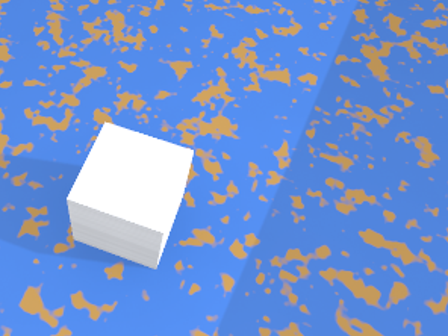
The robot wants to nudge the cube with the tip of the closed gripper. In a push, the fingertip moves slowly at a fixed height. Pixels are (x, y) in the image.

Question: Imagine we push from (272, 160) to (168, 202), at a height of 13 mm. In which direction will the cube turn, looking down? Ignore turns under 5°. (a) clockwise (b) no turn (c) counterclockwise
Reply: b
